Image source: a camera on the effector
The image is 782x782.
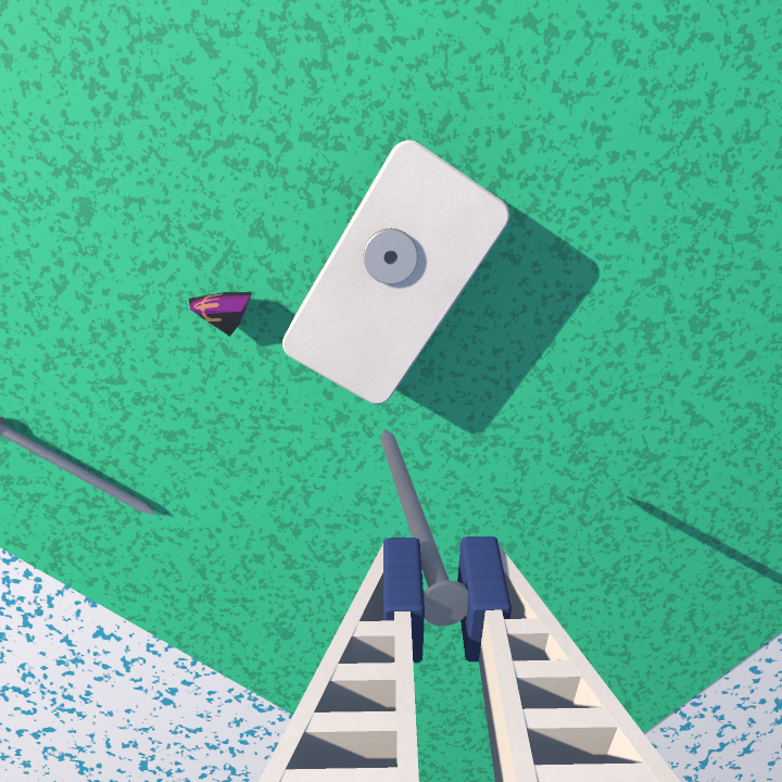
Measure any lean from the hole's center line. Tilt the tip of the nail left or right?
Right
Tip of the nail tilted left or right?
Left
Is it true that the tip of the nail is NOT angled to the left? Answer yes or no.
no
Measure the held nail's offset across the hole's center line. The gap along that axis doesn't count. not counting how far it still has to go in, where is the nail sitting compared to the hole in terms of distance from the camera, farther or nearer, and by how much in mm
farther, 40.5 mm
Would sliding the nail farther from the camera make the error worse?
Yes
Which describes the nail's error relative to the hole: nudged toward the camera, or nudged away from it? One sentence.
It's nudged away from the camera.
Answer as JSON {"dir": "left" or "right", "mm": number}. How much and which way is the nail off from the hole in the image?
{"dir": "left", "mm": 3.2}
